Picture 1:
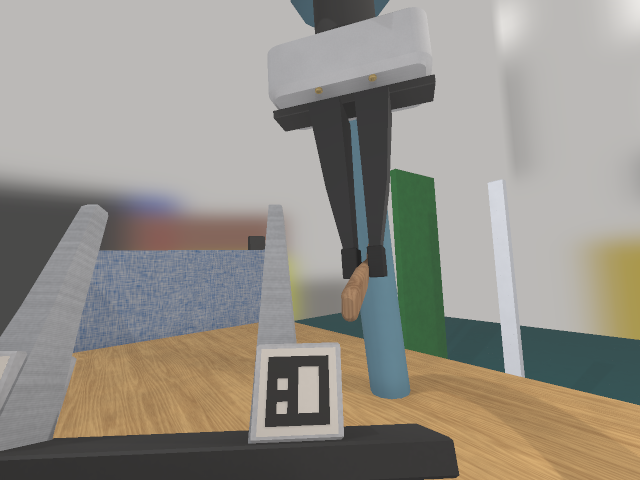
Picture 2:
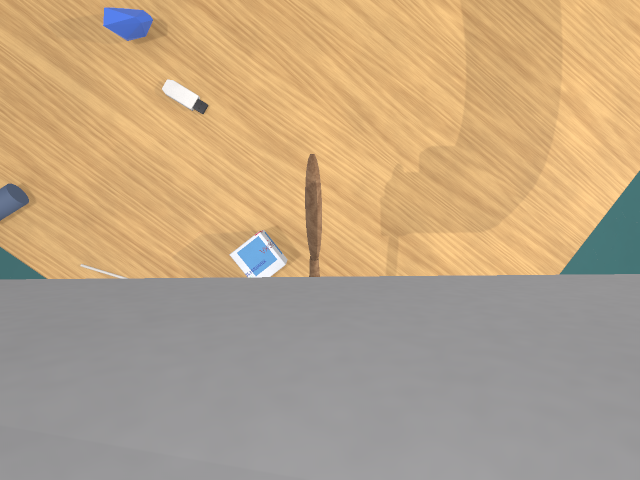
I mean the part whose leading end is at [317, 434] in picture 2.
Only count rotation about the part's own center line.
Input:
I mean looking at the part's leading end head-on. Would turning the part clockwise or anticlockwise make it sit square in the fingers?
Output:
Anticlockwise

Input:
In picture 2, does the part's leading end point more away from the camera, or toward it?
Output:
Away
